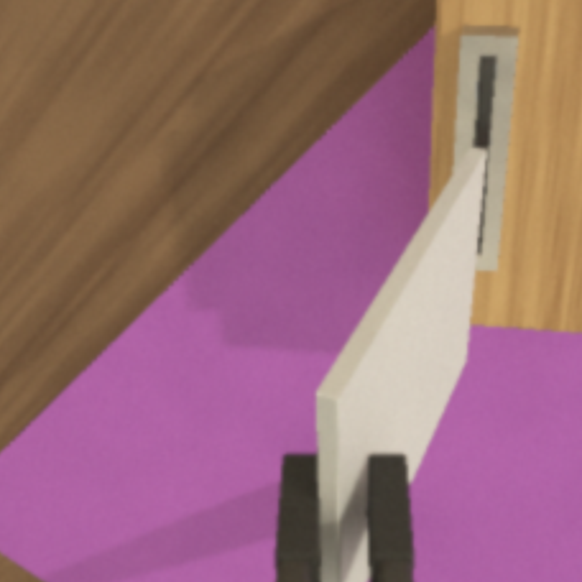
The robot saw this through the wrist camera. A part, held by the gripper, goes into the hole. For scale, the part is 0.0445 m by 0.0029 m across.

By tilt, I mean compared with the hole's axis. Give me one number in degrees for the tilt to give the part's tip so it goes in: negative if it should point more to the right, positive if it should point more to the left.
+11°
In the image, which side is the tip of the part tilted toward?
Right
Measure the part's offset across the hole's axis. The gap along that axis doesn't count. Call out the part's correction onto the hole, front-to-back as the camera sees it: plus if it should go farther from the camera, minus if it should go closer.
-3 mm
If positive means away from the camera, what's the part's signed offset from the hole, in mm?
+3 mm
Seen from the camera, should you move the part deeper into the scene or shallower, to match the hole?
Shallower
